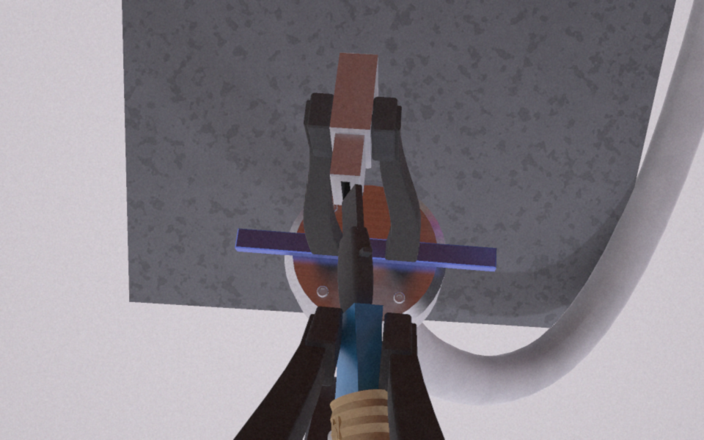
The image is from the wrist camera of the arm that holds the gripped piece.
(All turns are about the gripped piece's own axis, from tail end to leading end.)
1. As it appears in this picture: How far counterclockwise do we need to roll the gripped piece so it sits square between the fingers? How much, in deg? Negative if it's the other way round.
20
